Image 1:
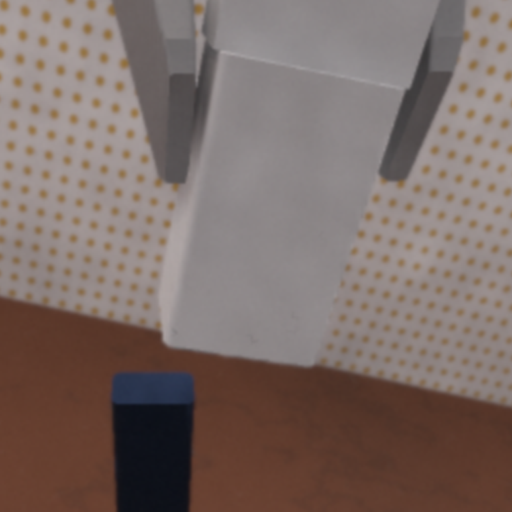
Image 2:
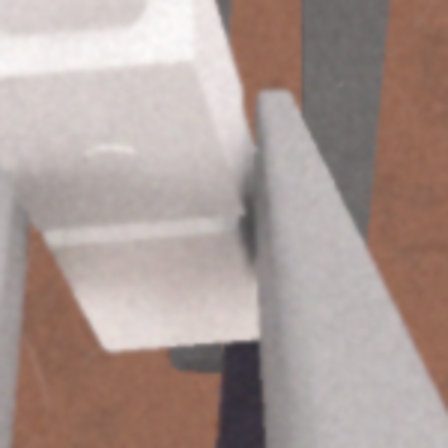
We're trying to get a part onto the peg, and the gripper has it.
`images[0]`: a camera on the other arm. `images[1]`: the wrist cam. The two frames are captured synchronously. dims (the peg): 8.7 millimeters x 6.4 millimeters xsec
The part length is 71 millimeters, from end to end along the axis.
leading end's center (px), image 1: (232, 330)
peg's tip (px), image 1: (152, 387)
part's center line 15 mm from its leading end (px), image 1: (270, 181)
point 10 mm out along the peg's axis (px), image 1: (152, 297)
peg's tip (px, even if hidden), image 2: (279, 249)
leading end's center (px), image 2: (188, 273)
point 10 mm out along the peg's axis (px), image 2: (285, 201)
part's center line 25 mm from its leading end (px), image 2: (141, 159)
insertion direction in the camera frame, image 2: [-0.07, 0.62, 0.78]
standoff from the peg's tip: 4 mm
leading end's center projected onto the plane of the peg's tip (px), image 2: (187, 293)
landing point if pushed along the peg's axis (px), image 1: (229, 366)
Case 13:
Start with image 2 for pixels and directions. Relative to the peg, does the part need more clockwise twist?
Yes.
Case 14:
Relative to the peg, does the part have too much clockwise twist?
No.
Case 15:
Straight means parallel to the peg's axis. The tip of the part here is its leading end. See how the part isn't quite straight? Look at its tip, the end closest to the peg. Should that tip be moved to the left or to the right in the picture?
Left
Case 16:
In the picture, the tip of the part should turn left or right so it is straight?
left
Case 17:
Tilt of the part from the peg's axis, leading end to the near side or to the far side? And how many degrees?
4 degrees to the far side
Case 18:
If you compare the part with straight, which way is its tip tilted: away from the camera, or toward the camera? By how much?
Away from the camera, 4 degrees
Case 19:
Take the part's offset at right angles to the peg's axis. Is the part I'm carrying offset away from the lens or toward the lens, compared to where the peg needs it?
It's offset toward the lens.
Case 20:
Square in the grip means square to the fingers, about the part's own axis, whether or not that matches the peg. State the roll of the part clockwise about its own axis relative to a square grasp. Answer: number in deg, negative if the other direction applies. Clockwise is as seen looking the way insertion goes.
0
